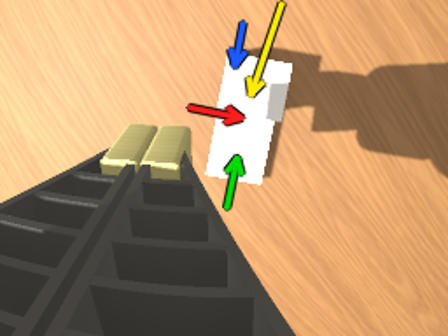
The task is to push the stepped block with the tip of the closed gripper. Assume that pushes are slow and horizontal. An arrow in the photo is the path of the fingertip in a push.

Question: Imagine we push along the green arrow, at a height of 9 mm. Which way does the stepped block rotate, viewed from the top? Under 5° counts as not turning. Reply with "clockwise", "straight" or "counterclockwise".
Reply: straight

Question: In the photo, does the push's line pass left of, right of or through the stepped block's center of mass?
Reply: Through it

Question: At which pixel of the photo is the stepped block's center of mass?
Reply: (248, 103)

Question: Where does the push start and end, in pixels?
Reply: From (226, 207) to (237, 158)
